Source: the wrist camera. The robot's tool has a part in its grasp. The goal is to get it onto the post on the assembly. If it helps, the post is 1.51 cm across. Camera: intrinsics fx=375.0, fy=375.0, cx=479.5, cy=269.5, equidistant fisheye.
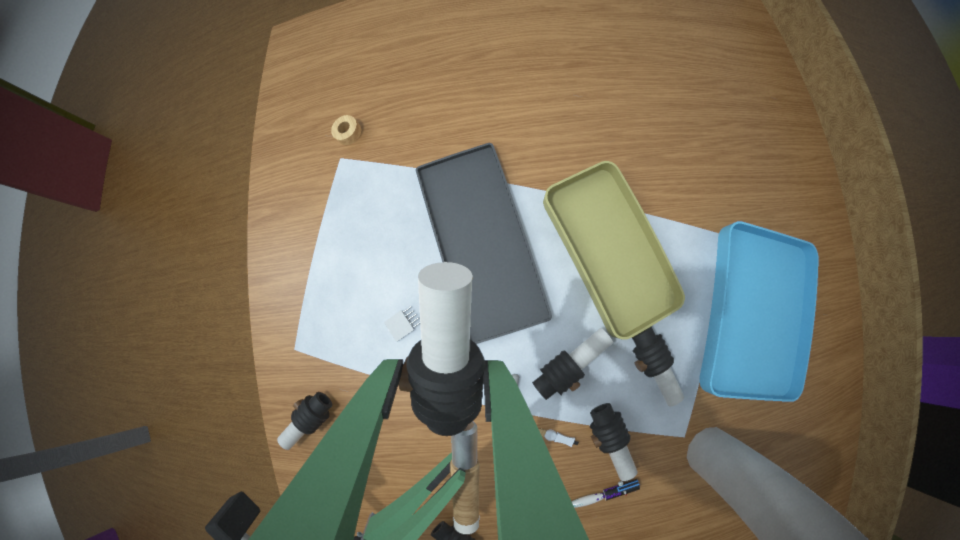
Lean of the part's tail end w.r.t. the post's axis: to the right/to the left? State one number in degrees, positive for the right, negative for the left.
1
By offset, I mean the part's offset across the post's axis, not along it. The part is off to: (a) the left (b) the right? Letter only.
a
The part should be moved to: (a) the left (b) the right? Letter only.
b
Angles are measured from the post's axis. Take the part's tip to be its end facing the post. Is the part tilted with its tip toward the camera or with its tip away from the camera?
It's tilted 14° with its tip away from the camera.
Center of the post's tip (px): (463, 424)
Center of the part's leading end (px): (446, 418)
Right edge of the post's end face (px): (473, 424)
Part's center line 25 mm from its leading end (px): (446, 389)
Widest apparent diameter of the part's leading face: 45 px
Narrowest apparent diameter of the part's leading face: 35 px
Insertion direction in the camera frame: [-0.01, 0.96, 0.29]
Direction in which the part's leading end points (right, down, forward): [-0.05, 0.86, 0.51]
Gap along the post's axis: 5 mm
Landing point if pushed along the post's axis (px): (447, 425)
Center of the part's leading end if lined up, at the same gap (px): (463, 418)
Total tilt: 14°
